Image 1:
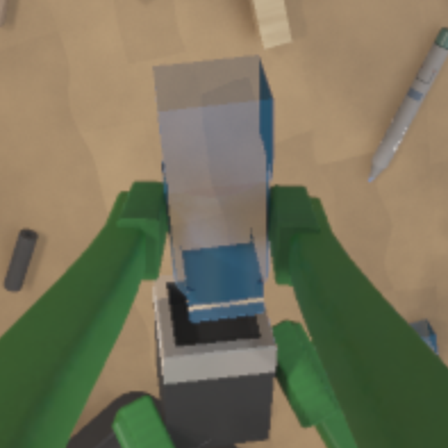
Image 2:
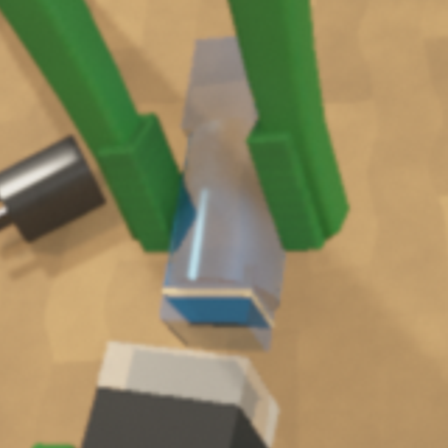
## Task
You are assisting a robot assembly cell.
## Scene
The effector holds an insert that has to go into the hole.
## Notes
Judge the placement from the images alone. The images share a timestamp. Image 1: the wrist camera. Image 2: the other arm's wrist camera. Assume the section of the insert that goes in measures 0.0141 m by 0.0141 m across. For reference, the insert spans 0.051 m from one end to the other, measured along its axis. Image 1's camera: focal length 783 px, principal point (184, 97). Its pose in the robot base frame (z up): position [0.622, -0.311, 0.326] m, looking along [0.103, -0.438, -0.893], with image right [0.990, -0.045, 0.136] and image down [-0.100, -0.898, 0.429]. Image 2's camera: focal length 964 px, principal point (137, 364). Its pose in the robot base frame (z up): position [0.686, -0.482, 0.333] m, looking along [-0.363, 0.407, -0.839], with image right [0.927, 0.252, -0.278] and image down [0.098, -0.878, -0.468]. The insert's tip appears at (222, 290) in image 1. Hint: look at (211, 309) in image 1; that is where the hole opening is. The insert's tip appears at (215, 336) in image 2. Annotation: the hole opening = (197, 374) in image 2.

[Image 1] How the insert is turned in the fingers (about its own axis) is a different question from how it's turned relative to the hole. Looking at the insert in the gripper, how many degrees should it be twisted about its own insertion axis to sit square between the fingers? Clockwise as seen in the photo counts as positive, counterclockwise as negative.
9°
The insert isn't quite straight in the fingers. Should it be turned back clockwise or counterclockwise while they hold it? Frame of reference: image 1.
It should be turned back clockwise, 9 degrees.
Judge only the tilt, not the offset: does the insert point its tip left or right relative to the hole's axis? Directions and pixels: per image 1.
Right
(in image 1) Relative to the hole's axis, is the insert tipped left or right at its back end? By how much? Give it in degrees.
Left, 3°
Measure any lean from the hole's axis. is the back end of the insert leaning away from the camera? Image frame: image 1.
no
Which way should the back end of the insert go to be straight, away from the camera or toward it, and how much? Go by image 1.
Away from the camera, 4 degrees.
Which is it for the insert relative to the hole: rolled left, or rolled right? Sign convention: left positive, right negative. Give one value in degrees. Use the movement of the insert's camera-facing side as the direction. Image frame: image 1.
1
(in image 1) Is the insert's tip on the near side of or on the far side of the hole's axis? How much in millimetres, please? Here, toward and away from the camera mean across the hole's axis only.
Near side, 0.8 mm
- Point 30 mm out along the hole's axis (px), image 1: (214, 194)
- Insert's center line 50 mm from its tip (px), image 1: (211, 85)
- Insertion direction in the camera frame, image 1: [0.01, 0.84, 0.54]
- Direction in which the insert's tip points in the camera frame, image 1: [0.06, 0.80, 0.59]
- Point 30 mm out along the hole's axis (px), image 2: (237, 206)
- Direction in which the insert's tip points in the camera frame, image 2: [-0.16, 0.95, -0.27]
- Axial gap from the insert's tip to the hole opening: 6.3 mm
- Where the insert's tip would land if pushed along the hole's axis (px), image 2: (206, 373)
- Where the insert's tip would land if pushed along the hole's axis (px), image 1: (221, 312)
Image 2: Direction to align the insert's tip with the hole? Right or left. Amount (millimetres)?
Left, 1.3 mm
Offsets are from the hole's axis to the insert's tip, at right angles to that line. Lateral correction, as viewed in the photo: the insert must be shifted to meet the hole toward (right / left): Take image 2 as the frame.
Left
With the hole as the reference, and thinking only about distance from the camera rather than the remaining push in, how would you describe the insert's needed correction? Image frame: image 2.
Further from the camera
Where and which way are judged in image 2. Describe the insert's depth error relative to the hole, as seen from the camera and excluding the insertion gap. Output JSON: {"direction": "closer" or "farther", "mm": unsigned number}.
{"direction": "closer", "mm": 1.6}
